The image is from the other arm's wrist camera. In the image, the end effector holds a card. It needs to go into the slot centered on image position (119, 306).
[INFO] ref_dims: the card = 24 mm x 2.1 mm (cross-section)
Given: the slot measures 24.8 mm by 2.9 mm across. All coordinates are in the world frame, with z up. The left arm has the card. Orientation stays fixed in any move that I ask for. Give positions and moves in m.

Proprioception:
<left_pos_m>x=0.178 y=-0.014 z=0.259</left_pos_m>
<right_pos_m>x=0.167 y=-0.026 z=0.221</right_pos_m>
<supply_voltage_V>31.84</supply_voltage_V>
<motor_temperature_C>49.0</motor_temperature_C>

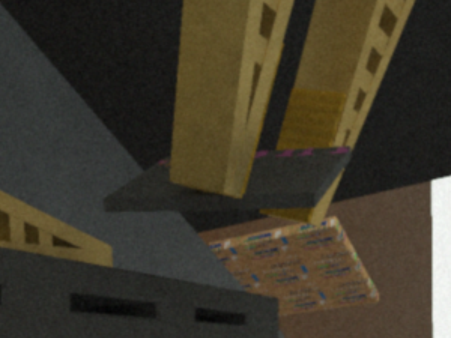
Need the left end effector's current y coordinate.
-0.014
